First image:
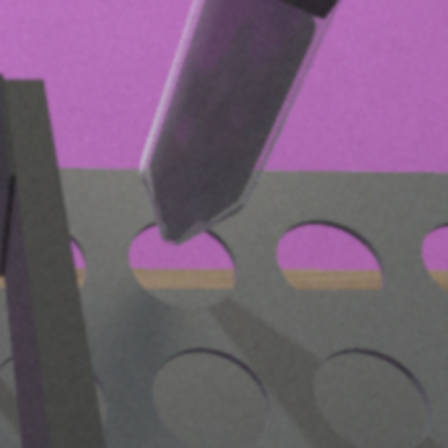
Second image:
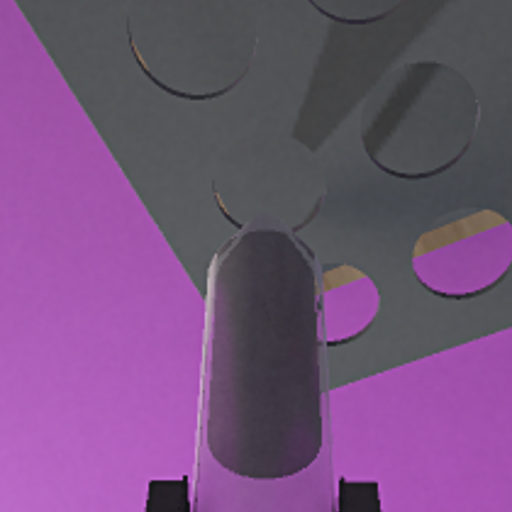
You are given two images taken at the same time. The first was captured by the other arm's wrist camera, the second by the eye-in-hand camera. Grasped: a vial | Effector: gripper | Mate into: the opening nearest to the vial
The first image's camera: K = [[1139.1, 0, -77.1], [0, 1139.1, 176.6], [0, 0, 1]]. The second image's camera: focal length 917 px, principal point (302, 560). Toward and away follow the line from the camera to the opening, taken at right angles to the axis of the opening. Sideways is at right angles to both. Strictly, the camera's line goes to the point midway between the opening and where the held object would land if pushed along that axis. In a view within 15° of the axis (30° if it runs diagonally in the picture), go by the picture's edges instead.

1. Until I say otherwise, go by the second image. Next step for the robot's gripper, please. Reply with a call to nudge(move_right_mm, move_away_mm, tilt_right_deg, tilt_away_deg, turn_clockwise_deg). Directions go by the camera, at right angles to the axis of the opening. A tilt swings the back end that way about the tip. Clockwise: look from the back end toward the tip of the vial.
nudge(0.6, -3.6, 0, 0, 0)
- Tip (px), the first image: (172, 235)
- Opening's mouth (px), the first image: (183, 262)
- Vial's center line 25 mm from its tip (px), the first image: (206, 150)
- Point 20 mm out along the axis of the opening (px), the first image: (209, 199)
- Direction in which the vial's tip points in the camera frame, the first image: [-0.06, 0.62, 0.78]
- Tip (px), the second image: (266, 223)
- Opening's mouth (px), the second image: (269, 187)
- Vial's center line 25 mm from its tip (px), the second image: (265, 307)
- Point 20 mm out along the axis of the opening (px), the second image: (269, 250)
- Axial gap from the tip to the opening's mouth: 5.9 mm
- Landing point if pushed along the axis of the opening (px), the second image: (266, 205)
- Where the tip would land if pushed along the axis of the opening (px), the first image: (165, 252)
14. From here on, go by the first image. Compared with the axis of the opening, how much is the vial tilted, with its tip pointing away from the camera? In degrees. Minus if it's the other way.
0
